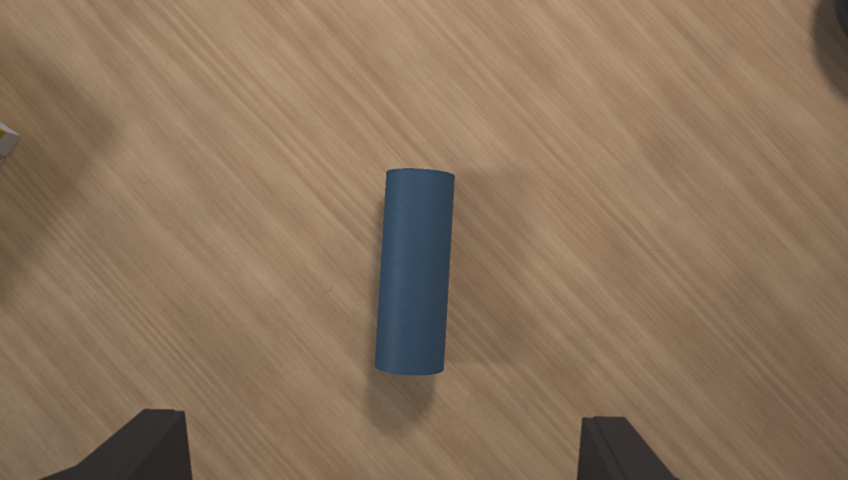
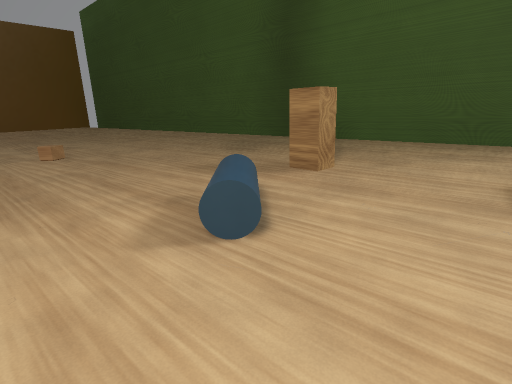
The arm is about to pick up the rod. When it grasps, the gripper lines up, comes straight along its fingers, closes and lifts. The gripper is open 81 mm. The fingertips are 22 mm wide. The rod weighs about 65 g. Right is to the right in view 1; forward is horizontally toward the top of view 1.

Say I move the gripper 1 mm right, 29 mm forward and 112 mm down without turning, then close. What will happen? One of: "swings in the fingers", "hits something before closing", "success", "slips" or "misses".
slips
